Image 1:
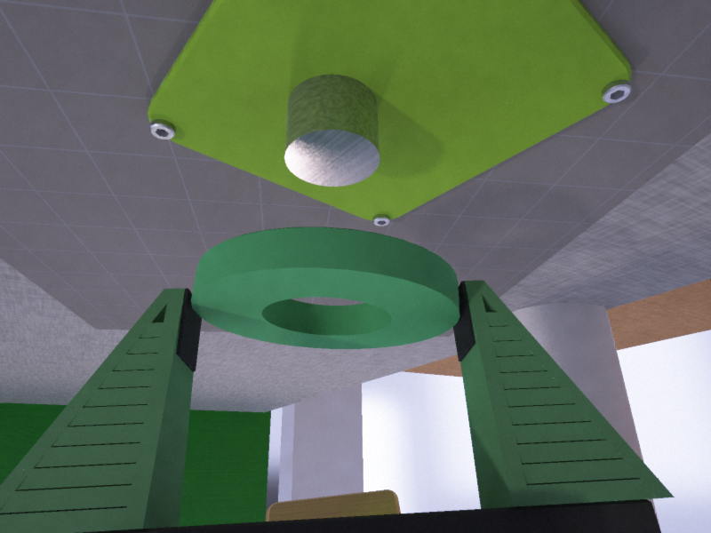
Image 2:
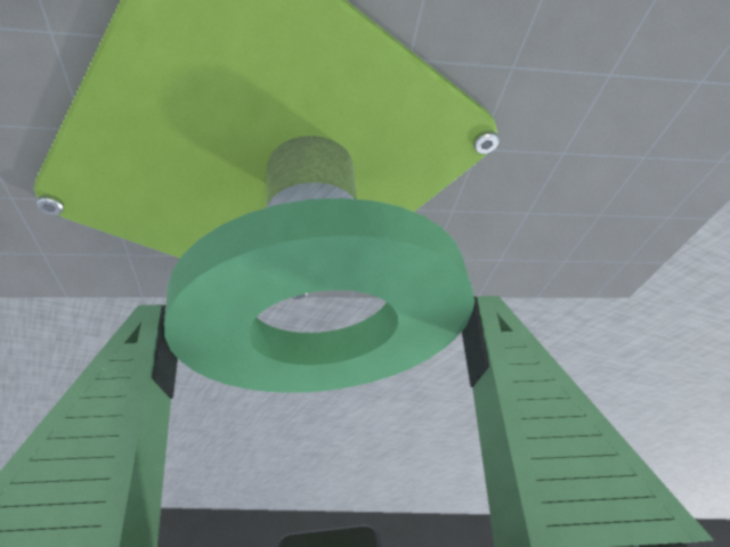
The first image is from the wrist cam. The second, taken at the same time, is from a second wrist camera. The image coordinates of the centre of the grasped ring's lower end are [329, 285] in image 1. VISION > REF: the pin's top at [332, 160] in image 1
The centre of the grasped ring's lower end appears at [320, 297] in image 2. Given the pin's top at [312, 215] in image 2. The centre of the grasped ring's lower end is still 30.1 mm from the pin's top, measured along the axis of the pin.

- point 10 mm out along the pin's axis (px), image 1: [332, 195]
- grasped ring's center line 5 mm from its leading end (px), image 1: [327, 305]
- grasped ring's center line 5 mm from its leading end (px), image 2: [323, 317]
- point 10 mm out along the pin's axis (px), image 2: [314, 246]
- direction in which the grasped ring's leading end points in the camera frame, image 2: [-0.13, -0.81, 0.57]
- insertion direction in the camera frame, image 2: [-0.09, -0.82, 0.57]
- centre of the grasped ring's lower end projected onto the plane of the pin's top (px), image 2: [314, 192]
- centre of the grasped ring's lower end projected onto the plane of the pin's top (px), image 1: [329, 179]
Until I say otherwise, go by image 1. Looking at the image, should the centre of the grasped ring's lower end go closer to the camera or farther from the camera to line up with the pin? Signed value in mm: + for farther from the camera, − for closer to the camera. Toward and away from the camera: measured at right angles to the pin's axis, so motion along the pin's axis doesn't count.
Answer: -8
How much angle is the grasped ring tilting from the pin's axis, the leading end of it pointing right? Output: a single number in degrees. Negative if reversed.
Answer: 3
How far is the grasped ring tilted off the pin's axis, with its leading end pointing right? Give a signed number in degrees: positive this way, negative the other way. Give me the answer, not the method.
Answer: 3
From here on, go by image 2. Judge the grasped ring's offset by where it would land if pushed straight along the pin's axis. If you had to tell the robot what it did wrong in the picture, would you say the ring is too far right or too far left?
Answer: I'd say it's too far right.
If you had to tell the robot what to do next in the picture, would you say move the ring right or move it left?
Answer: I'd say move it left.
